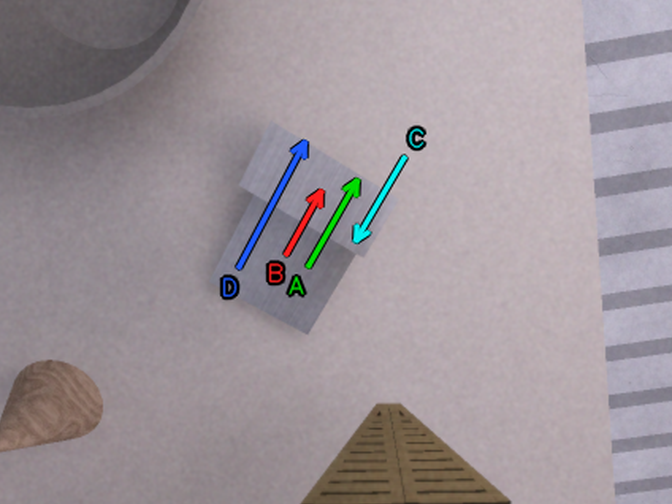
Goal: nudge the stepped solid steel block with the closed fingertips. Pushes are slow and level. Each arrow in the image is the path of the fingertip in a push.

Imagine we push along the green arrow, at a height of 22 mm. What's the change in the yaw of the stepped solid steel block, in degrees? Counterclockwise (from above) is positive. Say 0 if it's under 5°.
32
